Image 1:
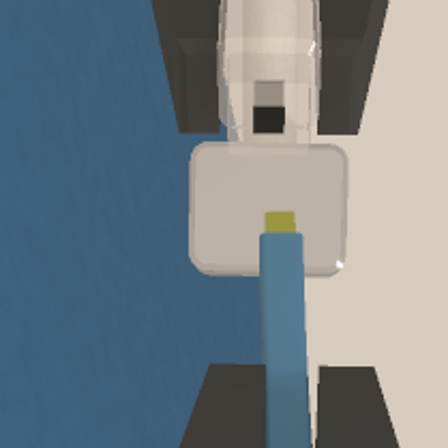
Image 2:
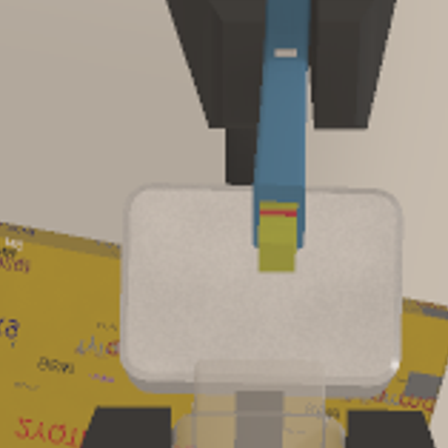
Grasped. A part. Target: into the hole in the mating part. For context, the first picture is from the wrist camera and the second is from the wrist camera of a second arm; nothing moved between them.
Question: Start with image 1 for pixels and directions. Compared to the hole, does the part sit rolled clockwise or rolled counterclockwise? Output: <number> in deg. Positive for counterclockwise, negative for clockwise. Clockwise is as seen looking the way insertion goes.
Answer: 0

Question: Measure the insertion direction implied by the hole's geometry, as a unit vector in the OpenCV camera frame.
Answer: [0.00, -0.70, 0.71]

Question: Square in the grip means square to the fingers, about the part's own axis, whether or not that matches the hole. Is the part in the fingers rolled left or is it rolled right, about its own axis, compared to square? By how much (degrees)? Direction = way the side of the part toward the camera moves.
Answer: 0°

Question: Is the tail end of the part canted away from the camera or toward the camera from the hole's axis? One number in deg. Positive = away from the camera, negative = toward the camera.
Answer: 3

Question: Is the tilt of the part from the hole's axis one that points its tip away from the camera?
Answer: no

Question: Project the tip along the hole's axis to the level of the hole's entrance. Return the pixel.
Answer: (279, 119)

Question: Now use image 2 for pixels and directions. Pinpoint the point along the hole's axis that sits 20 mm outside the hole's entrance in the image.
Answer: (261, 276)

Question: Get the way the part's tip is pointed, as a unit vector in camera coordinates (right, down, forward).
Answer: [-0.04, 0.68, -0.73]

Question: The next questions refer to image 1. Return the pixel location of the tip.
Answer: (279, 222)

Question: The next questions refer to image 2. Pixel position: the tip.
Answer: (276, 258)

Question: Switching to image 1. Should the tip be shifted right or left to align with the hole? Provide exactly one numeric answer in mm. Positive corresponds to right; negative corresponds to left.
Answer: -1

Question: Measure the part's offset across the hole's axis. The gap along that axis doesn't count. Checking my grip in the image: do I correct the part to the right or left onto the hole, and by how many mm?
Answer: Left, 1 mm

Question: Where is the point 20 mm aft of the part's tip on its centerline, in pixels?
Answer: (283, 334)

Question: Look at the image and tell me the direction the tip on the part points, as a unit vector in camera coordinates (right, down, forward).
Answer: [-0.02, -0.73, 0.68]

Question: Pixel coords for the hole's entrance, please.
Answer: (268, 119)

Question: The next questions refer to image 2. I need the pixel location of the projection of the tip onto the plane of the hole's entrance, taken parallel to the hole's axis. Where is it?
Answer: (275, 410)

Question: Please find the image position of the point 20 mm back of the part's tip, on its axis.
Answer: (282, 139)

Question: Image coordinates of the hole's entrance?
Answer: (259, 410)

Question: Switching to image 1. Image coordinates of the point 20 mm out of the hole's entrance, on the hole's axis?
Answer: (267, 208)

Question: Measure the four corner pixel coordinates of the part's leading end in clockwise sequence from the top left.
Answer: (264, 211), (294, 210), (294, 234), (264, 234)

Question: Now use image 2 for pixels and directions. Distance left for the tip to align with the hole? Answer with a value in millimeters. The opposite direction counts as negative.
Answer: 1
